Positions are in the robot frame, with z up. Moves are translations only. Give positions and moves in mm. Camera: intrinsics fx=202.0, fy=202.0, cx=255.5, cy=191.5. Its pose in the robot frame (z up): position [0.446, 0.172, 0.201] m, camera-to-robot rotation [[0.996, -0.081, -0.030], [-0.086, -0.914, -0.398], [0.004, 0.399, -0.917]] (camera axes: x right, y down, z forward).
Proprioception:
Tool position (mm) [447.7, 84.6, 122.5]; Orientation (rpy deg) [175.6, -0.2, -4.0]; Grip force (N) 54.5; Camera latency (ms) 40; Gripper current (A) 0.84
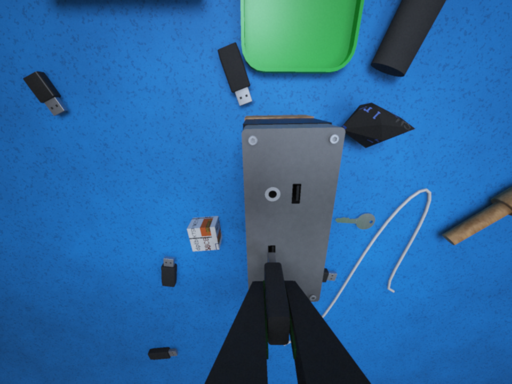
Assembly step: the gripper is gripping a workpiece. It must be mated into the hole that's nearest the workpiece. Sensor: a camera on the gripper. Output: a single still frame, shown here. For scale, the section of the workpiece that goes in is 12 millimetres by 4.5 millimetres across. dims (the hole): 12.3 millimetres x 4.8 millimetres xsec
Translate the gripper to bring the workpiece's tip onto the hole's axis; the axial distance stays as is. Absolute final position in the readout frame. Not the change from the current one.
[448.5, 83.5, 122.5]
